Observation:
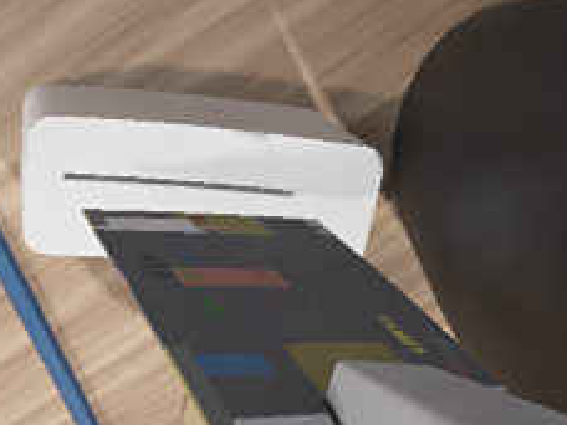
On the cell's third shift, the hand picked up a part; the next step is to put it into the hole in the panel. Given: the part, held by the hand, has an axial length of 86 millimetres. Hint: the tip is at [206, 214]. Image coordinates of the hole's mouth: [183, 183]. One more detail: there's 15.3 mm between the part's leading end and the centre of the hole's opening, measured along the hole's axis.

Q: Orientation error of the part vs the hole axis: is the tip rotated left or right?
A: left

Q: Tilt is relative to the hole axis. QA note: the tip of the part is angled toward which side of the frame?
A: Left

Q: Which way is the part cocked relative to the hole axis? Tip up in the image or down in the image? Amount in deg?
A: 0°

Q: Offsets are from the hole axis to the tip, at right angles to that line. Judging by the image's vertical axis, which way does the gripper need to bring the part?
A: Up

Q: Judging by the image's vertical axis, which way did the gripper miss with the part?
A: Down

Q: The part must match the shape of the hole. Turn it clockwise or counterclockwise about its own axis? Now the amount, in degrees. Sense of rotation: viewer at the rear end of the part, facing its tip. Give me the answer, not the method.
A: 1° counterclockwise

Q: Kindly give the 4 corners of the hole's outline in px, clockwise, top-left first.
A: [67, 173], [291, 190], [290, 196], [67, 179]

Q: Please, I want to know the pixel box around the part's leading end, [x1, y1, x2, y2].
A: [88, 208, 310, 221]

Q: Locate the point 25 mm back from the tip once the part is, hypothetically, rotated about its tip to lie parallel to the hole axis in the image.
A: [240, 265]

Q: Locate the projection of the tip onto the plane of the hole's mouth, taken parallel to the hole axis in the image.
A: [190, 190]
